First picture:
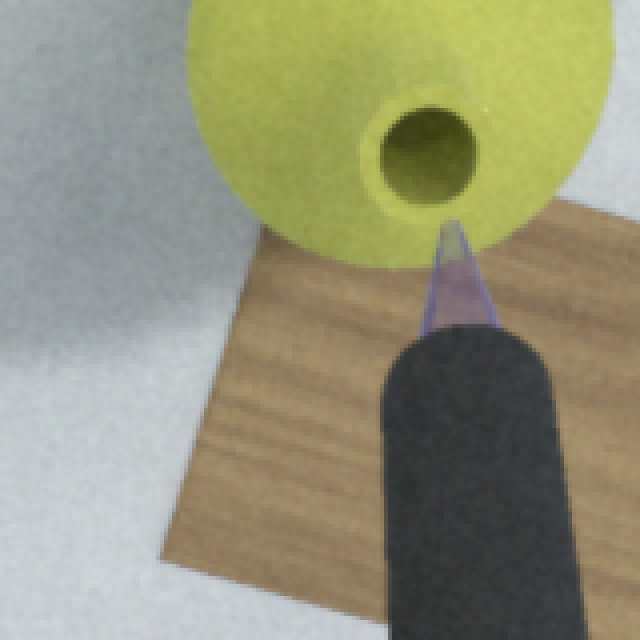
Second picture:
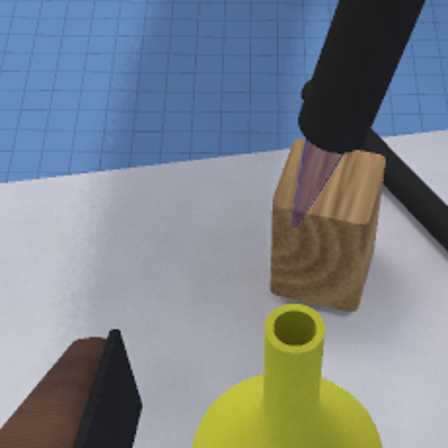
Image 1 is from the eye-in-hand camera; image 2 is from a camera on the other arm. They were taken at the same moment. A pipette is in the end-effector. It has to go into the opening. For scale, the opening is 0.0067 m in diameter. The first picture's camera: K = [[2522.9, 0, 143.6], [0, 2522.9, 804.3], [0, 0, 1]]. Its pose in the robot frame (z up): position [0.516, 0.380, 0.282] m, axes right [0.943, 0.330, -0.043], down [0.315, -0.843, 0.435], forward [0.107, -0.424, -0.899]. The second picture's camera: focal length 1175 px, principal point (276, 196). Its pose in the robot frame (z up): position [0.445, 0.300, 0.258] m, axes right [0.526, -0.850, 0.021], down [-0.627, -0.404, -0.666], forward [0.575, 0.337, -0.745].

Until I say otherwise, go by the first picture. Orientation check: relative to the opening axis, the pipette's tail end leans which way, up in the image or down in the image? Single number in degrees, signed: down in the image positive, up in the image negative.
12

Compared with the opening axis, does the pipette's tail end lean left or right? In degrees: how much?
left, 1°

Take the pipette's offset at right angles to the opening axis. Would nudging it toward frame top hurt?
Yes

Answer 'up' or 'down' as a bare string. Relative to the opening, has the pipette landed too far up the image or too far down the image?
up

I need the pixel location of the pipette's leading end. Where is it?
(451, 228)

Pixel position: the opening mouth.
(428, 157)

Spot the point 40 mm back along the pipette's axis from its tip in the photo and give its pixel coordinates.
(483, 597)

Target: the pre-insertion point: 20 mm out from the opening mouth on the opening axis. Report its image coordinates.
(447, 224)

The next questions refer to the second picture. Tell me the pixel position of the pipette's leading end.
(294, 224)

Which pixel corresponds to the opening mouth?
(294, 328)

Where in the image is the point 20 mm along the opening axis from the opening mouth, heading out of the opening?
(299, 246)

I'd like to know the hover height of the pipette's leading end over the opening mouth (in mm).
25 mm

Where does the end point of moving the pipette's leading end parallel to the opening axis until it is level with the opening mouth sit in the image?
(289, 327)

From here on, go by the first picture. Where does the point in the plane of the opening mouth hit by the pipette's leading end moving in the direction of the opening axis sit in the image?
(427, 144)
